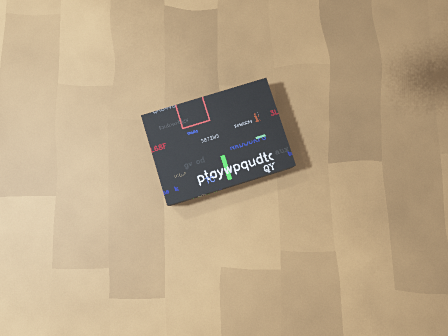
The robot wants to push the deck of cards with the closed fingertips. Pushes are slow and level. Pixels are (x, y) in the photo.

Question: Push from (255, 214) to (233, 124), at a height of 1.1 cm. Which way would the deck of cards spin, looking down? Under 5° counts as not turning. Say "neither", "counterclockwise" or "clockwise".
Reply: counterclockwise

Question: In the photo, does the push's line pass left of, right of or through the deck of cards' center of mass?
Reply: Right of it

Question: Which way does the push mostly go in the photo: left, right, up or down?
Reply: up
